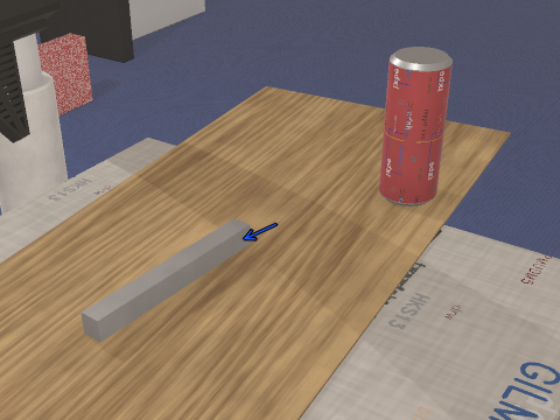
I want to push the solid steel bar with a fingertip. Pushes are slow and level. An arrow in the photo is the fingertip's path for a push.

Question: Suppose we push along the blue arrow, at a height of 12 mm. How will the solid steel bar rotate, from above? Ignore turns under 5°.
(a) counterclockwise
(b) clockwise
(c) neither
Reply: c
